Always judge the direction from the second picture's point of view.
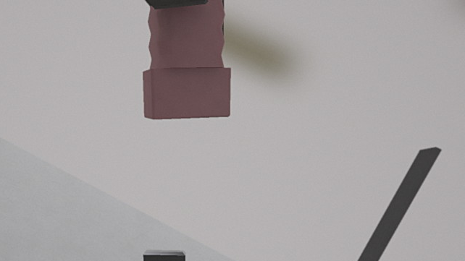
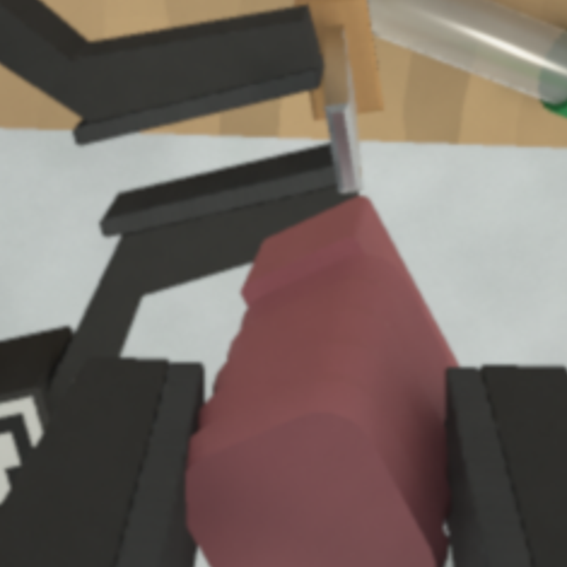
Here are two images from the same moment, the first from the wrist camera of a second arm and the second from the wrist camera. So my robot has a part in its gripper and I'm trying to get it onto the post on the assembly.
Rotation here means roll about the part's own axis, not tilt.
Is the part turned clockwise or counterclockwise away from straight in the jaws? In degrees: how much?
28 deg counterclockwise
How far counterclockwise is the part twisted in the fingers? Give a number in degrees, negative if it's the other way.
28
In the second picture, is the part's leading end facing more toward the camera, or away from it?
Away
